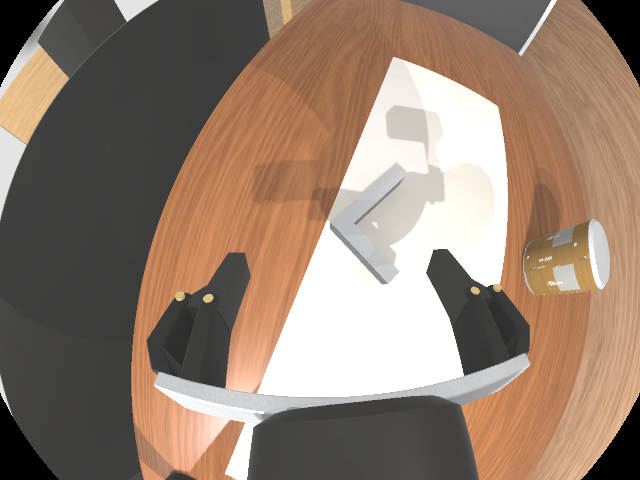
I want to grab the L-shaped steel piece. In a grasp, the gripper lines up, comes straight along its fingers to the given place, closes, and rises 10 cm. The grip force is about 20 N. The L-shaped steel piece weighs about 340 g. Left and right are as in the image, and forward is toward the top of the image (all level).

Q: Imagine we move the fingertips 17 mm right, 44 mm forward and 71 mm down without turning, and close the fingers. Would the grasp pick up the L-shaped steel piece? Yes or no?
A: Yes

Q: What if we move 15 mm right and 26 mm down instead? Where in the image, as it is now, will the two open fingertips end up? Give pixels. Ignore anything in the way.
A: (282, 270) and (431, 266)

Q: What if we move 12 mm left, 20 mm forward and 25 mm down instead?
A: (245, 239) and (394, 237)

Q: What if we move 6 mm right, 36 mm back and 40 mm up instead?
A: (227, 348) and (483, 332)

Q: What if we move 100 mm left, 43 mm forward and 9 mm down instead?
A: (144, 207) and (260, 196)

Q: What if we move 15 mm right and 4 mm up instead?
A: (271, 264) and (454, 260)

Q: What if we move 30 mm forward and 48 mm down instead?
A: (270, 234) and (399, 232)

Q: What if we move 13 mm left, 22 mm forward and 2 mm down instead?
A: (230, 227) and (404, 224)
